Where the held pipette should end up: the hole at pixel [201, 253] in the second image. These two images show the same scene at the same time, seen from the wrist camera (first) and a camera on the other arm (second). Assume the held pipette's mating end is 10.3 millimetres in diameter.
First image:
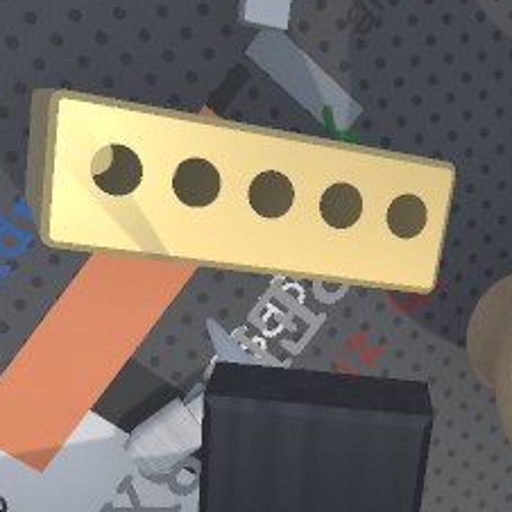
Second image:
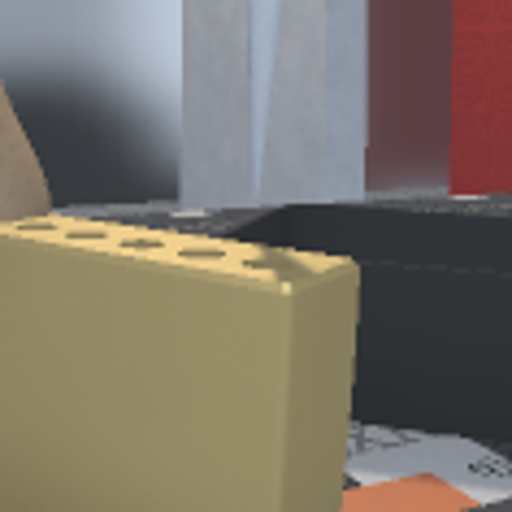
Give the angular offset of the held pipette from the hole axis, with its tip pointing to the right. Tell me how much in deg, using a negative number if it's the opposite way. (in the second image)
-3
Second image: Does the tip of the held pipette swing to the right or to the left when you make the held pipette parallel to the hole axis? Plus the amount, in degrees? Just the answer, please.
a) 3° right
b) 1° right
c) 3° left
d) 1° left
a
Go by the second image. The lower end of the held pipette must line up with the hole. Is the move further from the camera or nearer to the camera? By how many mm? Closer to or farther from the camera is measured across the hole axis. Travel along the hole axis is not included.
27.0 mm nearer
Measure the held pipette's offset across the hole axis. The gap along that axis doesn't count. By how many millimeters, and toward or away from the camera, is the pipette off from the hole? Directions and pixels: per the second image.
27.0 mm away from the camera.
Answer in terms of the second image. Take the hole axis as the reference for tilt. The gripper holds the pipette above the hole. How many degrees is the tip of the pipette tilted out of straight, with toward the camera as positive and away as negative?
+6°
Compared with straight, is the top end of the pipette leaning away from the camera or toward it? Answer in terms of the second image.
Away
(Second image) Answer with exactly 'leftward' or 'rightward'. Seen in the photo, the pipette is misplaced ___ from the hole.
rightward
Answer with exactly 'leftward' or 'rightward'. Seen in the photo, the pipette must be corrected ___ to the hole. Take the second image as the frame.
leftward
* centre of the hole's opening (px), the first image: (196, 182)
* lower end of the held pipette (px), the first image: (210, 322)
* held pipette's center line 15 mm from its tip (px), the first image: (224, 345)
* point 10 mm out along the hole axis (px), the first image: (205, 186)
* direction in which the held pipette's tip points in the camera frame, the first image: [-0.37, -0.42, 0.83]
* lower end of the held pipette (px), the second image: (254, 199)
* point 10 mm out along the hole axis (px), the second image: (202, 208)
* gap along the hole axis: 8.3 mm
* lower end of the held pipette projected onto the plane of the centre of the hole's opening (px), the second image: (253, 232)
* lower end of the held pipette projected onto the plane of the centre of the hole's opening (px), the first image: (202, 314)
